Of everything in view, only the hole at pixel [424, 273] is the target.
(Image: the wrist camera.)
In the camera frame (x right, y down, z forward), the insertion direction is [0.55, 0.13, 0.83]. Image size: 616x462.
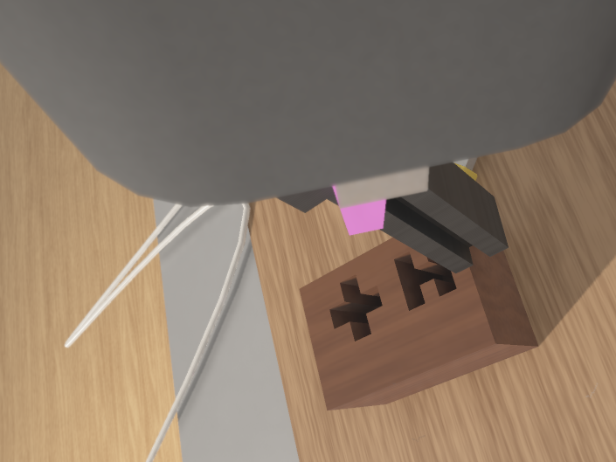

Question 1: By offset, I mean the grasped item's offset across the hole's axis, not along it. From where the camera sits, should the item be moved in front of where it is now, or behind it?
behind
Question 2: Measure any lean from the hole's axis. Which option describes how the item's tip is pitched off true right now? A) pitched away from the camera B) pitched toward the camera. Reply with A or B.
B
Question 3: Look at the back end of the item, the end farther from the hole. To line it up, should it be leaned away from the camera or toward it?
Toward it
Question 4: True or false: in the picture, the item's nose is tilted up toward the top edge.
False
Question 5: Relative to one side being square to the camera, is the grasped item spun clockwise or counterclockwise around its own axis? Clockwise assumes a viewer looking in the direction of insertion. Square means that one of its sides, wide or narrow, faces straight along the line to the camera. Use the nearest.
clockwise
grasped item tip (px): (475, 235)
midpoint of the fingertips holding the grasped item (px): (349, 158)
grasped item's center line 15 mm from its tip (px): (447, 215)
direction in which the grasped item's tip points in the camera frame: [0.60, 0.31, 0.73]
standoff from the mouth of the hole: 3 mm
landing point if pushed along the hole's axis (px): (479, 237)
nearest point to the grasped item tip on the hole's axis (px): (418, 272)
